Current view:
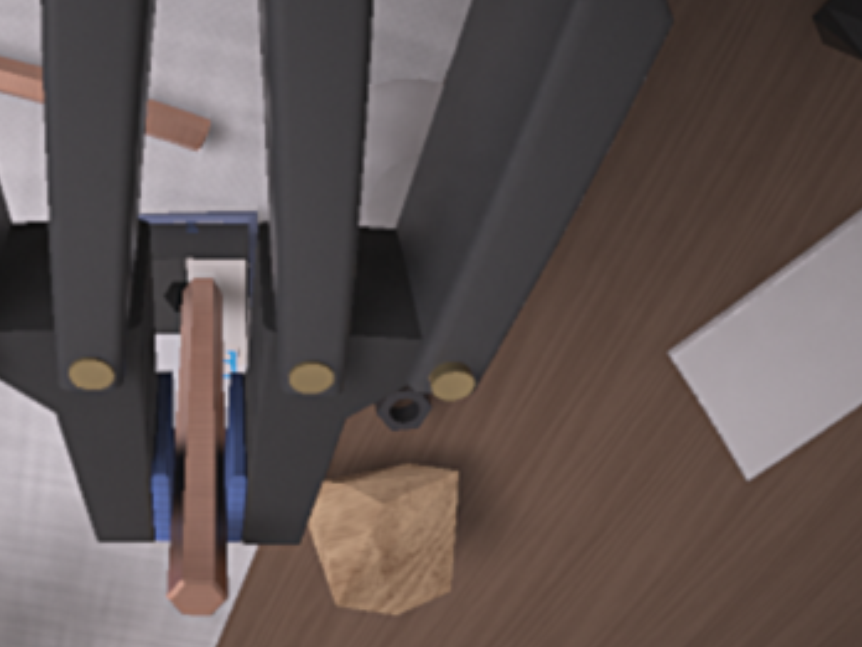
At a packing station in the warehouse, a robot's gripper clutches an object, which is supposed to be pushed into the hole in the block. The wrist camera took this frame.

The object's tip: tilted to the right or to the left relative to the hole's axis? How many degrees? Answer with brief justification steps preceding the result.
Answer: Tip at (202, 291)
50 mm back along its center line: (200, 438)
If it were straight, that would be at (173, 446)
The difference has a component of 24.3 px to the right
At about 6.3 px/mm, that's 24.3 / 6.3 = 3.9 mm
Its rear end leans asin(3.9 / 50) = 4° that way, so its tip points to the left
Answer: 4° left

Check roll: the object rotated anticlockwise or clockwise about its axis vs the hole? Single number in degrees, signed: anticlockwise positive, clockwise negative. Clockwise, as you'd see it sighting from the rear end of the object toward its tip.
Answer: -3

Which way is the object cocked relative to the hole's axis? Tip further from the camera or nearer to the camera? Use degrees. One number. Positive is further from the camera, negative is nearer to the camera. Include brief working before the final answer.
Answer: If it were straight, the object would be seen about 30° from end-on
It's seen about 27° from end-on
Its rear end leans 30 - 27 = 3° nearer to the camera, so its tip points further from the camera
Answer: 3

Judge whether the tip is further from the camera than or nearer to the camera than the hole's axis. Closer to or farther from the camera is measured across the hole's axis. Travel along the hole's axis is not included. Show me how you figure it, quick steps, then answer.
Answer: Tip at (202, 291), hole at (184, 296)
Gap along the axis ≈ 1.5 mm
Pushed straight in, it lands at (203, 288)
Its miss has a component of 11.9 px nearer to the camera
Scale that way ≈ 4.06 px/mm
Offset = 11.9 / 4.06 = 2.9 mm
Answer: nearer
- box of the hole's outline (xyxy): [164, 280, 203, 311]
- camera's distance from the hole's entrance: 17.3 cm
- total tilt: 5°
